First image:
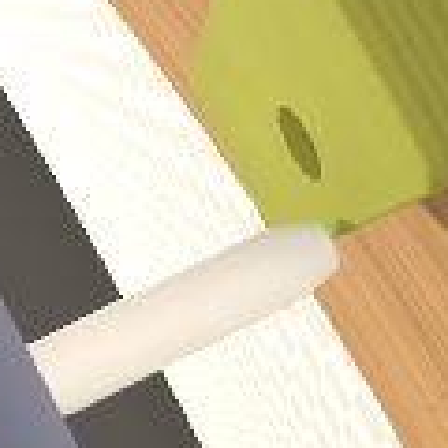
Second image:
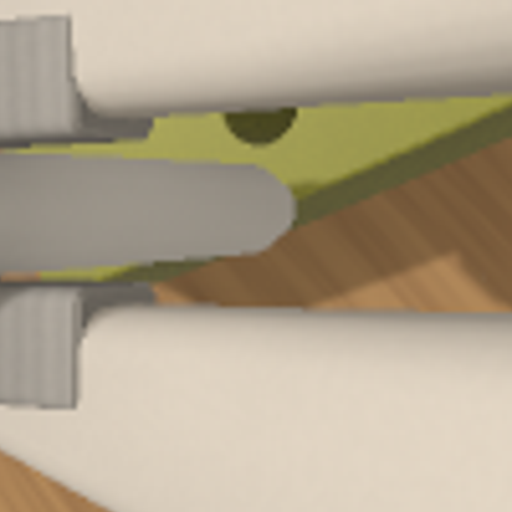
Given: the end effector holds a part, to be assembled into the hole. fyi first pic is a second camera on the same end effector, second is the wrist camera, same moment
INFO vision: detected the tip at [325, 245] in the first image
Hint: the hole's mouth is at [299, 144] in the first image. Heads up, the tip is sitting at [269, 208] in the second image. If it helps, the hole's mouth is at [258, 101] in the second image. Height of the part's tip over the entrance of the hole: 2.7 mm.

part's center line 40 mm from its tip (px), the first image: [59, 374]
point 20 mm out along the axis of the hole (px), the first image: [168, 207]
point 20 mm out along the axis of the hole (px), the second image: [179, 92]
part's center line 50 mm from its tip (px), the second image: [26, 212]
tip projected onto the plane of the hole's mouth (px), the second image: [279, 208]
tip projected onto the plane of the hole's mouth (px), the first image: [342, 236]
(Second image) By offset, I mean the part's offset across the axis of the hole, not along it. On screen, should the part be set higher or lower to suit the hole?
higher
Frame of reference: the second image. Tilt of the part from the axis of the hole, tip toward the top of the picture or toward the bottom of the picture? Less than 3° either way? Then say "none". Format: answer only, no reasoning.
none
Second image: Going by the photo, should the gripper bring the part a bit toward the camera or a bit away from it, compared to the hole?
A bit away from the camera, 3 mm.
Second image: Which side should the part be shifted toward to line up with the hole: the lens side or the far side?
the far side
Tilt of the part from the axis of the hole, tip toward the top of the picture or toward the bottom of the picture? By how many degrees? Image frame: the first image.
down, 1°
